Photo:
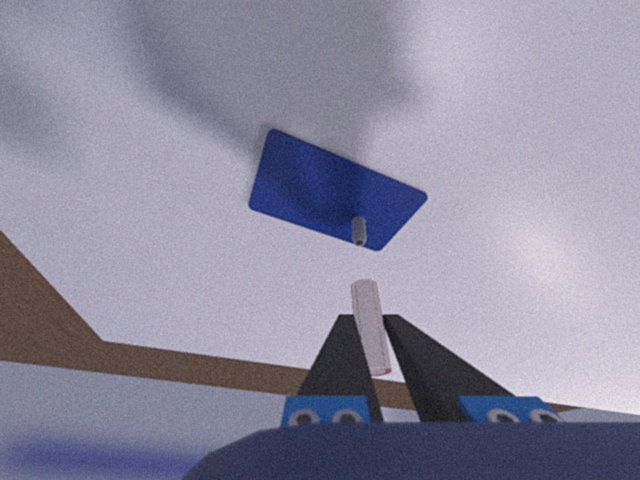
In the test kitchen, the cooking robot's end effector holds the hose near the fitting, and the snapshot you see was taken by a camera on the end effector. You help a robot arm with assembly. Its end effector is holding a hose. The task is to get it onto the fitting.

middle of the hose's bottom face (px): [363, 285]
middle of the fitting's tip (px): [359, 242]
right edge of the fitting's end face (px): [365, 242]
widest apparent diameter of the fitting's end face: 12 px
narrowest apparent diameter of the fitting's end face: 8 px
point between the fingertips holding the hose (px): [368, 318]
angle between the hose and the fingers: 40 degrees
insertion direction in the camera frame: [0.05, -0.73, 0.68]
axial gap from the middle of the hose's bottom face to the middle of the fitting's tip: 23.3 mm
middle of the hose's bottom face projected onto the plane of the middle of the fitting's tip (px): [361, 249]
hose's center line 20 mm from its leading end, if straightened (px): [365, 325]

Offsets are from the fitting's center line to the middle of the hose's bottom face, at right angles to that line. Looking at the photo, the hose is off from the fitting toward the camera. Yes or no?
No

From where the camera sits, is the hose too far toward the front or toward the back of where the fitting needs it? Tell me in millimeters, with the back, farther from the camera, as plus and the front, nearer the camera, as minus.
+5.2 mm

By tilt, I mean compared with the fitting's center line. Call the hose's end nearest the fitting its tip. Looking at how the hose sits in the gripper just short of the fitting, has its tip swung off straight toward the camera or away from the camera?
Its tip has swung 2° toward the camera.

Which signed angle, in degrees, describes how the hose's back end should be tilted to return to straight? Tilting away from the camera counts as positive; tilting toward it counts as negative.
-2°

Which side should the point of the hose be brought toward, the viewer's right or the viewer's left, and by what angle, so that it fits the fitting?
The viewer's right, 4°

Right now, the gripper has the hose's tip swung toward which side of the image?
Left

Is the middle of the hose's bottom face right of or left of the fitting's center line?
right

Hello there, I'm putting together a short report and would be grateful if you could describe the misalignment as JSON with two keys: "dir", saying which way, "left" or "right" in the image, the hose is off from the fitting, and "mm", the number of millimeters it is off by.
{"dir": "right", "mm": 1.1}
